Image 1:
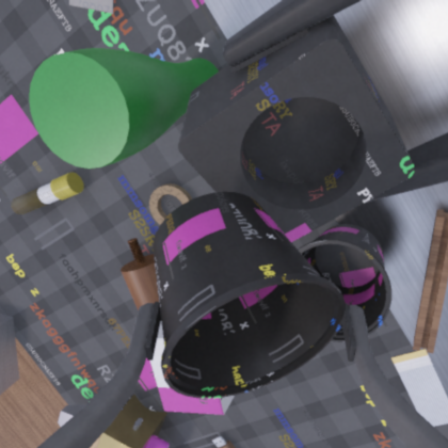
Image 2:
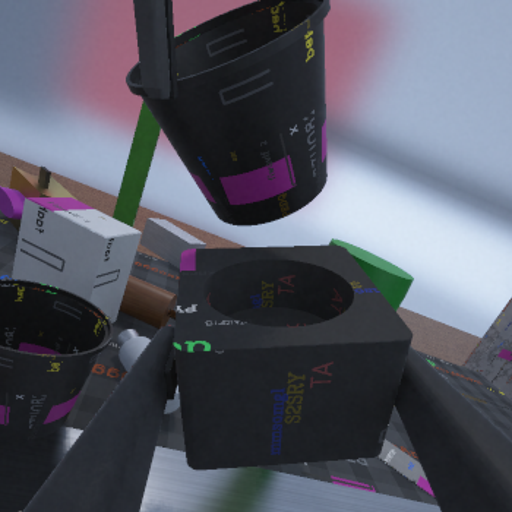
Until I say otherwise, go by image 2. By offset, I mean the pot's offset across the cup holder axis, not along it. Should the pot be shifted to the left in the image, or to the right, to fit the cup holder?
It should be shifted to the right.
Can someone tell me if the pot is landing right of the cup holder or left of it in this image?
It's landing left of it.
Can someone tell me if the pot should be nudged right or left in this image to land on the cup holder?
It should be nudged right.
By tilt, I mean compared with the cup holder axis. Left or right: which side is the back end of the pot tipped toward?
Left
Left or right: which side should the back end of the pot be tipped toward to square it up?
Right
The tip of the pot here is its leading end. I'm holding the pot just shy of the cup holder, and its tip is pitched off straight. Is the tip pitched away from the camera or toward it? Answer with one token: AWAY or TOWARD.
AWAY
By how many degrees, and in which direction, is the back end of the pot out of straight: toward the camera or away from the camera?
15°, toward the camera
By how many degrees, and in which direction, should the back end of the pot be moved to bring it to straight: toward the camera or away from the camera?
15°, away from the camera
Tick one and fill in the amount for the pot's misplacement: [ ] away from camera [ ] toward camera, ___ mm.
Away from camera, 34.6 mm
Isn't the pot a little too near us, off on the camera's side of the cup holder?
No
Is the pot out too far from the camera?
Yes
